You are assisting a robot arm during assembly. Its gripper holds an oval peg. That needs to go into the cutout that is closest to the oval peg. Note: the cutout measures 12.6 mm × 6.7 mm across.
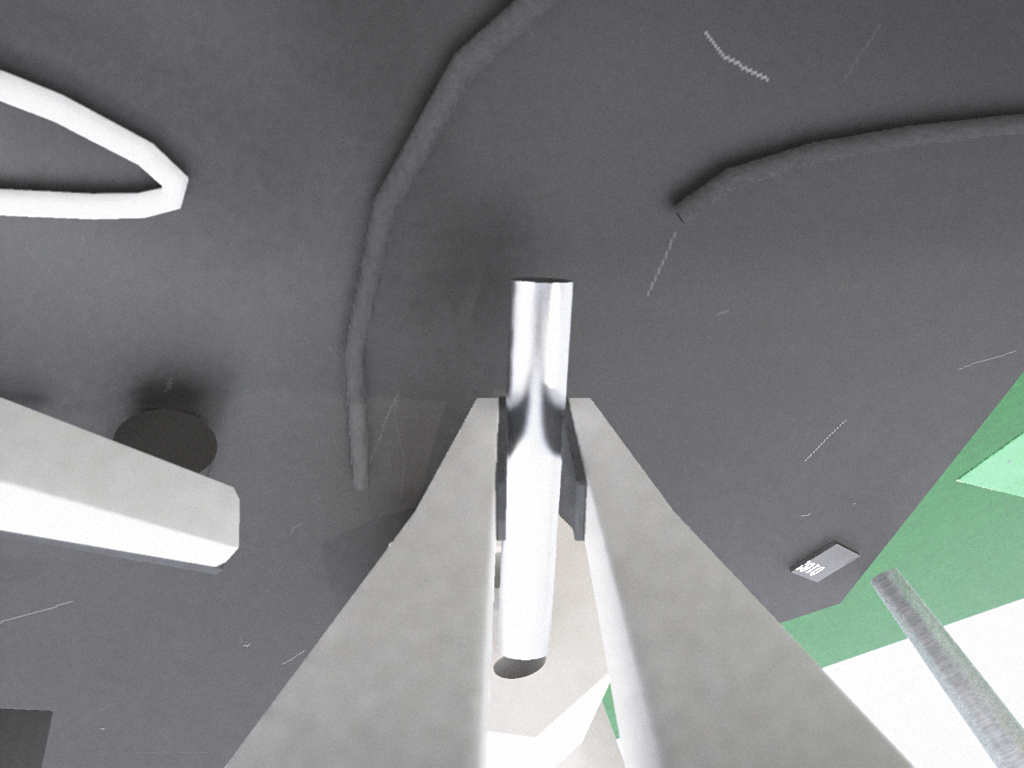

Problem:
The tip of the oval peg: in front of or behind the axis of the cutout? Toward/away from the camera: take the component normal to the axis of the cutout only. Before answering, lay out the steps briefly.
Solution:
Tip at (523, 650), cutout at (519, 662)
Gap along the axis ≈ 3.9 mm
Pushed straight in, it lands at (522, 657)
Its miss has a component of 5.8 px away from the viewer
Scale that way ≈ 4.39 px/mm
Offset = 5.8 / 4.39 = 1.3 mm
=> Behind
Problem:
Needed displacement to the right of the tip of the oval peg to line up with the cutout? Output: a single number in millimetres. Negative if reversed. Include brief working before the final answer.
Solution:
Tip at (523, 650), cutout at (519, 662)
Gap along the axis ≈ 3.9 mm
Pushed straight in, it lands at (522, 657)
Its miss has a component of 1.3 px to the right
Scale that way ≈ 4.4 px/mm
Offset = 1.3 / 4.4 = 0.3 mm
=> -0.3
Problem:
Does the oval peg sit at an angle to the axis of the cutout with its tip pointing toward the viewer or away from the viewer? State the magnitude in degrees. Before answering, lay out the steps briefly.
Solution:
If it were straight, the oval peg would be seen about 23° from end-on
It's seen about 49° from end-on
Its tail end leans 49 - 23 = 26° away from the viewer, so its tip points toward the viewer
=> 26° toward
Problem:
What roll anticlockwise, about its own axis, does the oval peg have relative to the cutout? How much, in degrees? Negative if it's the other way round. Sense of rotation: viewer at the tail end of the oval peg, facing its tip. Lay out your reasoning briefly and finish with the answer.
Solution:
Across its tip, its midline runs from (498, 649) to (549, 650)
Matched to the cutout, that would run from (499, 655) to (547, 645)
So it's rolled about 18° clockwise
=> -18
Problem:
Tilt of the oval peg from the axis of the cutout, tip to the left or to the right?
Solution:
Right
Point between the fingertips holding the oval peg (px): (533, 419)
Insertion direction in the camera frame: [-0.06, 0.69, 0.72]
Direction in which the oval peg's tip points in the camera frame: [-0.03, 0.95, 0.32]
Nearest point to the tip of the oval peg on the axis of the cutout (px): (521, 655)
